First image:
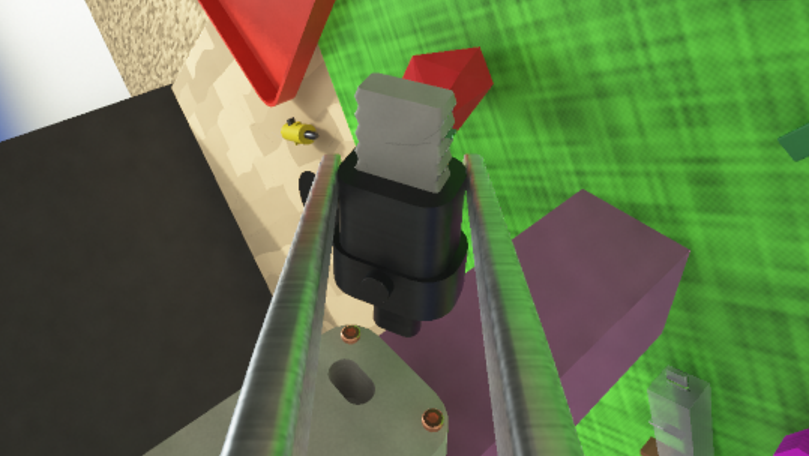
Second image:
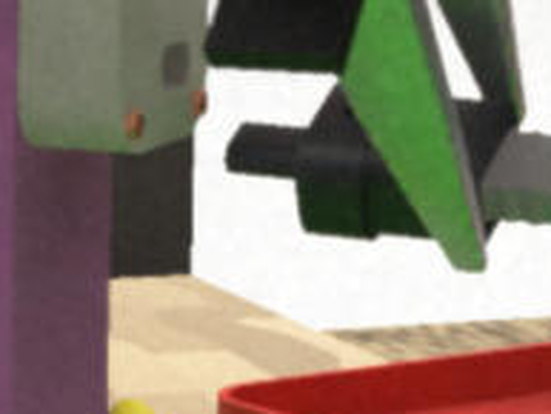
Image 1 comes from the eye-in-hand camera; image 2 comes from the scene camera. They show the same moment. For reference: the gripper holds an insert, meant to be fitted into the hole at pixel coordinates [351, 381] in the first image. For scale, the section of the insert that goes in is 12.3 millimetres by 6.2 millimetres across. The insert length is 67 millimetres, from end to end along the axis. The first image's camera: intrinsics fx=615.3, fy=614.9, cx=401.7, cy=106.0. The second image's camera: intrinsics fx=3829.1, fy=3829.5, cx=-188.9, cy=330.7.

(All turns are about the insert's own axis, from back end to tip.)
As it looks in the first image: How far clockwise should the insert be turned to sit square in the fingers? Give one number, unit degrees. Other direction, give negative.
-23.9
